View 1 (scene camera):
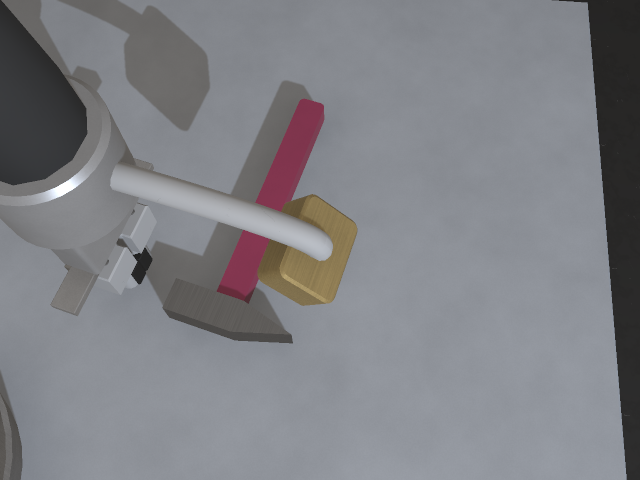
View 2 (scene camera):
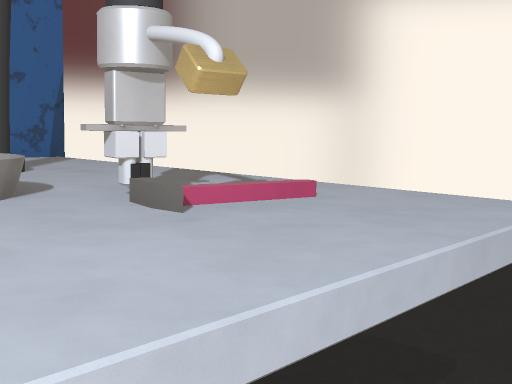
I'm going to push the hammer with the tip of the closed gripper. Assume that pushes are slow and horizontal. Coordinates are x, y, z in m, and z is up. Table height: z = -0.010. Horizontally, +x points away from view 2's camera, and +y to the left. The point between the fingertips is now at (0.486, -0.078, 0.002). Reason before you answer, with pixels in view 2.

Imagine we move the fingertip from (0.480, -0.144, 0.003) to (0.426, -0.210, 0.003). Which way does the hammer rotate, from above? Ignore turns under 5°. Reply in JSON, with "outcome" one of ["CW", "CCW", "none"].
Center of mass: (167, 193)
Path: (202, 185) to (273, 192)
Looking along the push, its line passes 0.057 m left of the center of mass.
Pushing on the left turns it clockwise.
Answer: {"outcome": "CW"}
